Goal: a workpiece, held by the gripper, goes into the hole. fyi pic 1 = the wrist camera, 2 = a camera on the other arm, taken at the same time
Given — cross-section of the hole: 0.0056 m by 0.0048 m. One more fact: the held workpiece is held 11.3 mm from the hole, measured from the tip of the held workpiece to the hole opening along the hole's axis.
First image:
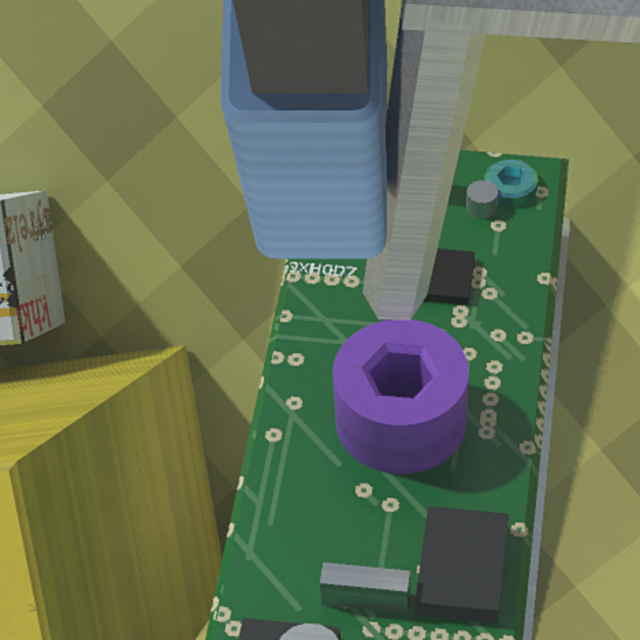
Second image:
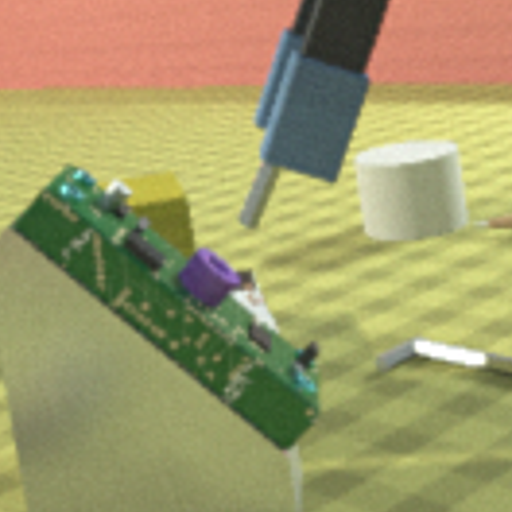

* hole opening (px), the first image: (400,370)
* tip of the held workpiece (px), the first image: (394,295)
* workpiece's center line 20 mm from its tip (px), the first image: (414,182)
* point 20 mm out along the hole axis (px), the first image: (398,207)
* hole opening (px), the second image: (219,265)
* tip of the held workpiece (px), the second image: (247,223)
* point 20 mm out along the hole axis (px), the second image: (276,198)
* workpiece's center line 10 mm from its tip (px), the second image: (263,184)
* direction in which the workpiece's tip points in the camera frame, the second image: [-0.35, 0.90, 0.25]
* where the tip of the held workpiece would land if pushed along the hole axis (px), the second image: (214,261)
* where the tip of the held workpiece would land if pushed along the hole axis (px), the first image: (396,382)

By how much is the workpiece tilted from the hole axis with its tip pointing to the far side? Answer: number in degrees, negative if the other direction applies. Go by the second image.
9

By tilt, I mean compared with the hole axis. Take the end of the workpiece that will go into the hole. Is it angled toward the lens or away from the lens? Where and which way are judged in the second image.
Away from the lens

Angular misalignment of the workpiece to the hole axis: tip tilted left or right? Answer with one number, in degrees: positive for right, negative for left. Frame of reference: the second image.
16

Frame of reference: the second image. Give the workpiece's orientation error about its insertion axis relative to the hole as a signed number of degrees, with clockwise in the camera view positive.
-7°

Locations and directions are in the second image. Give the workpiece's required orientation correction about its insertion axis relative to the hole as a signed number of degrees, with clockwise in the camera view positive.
7°

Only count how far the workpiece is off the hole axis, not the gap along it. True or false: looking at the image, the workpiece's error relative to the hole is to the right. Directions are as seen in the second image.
False

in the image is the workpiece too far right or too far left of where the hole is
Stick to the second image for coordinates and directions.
too far left
